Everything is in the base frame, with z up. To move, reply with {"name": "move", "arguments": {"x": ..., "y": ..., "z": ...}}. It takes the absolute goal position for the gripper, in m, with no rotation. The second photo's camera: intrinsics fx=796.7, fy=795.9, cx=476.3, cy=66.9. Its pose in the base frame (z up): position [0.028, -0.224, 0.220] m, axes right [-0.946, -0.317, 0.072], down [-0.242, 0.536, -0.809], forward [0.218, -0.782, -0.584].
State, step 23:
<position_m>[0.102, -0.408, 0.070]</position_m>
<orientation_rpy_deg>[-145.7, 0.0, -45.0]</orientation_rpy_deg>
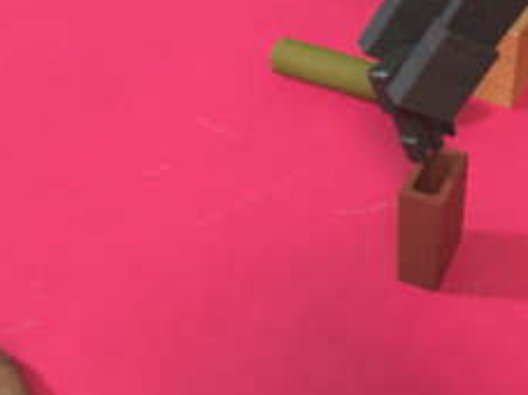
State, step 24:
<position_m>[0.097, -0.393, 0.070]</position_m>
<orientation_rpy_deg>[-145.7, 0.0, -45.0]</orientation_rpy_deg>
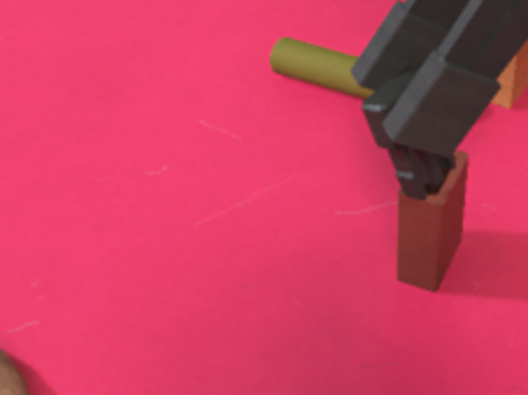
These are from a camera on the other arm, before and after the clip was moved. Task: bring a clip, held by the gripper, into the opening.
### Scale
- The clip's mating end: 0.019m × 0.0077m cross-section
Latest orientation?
[-145.7, 0.0, -45.0]

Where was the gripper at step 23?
[0.102, -0.408, 0.070]

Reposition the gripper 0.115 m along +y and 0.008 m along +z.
{"name": "move", "arguments": {"x": 0.097, "y": -0.278, "z": 0.078}}
